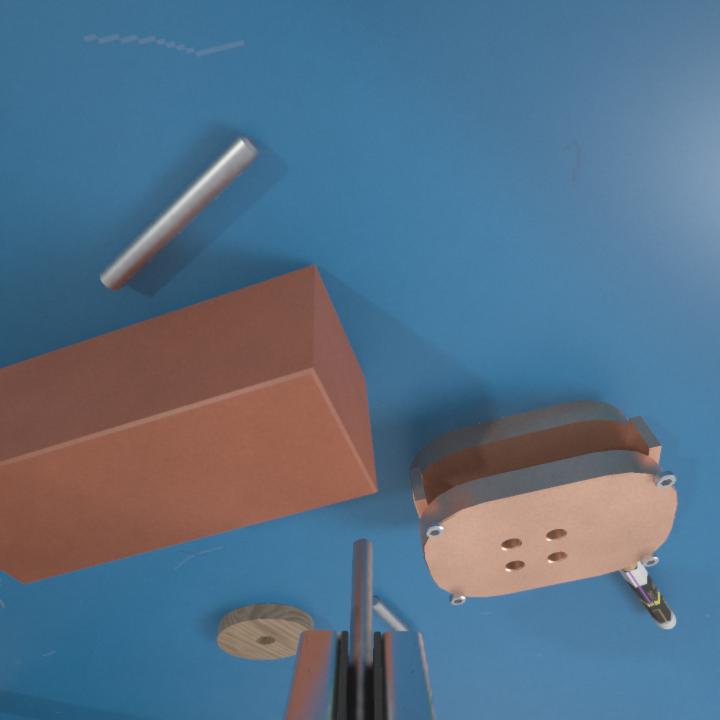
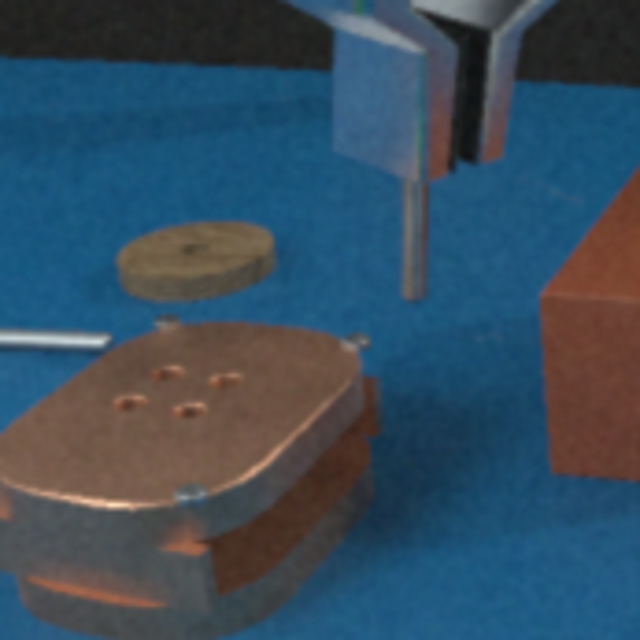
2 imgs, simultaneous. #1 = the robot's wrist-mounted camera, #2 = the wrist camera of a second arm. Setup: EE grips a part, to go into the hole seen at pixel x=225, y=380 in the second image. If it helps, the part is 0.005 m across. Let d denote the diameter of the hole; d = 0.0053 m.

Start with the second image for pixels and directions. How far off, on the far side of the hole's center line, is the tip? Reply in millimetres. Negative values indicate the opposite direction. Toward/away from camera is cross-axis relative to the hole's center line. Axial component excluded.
22.7
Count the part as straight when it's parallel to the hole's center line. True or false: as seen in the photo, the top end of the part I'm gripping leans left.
False
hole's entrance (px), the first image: (511, 544)
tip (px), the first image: (362, 542)
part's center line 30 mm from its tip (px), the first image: (360, 670)
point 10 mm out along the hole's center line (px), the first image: (522, 579)
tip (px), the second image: (414, 298)
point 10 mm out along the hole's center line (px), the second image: (218, 328)
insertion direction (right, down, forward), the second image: [0.06, 0.94, 0.35]
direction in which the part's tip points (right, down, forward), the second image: [-0.02, 0.95, 0.32]
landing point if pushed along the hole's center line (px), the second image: (415, 308)
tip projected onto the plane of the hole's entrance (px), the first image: (362, 535)
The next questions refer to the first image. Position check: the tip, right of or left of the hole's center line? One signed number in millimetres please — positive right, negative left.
-38.6
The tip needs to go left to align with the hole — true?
no
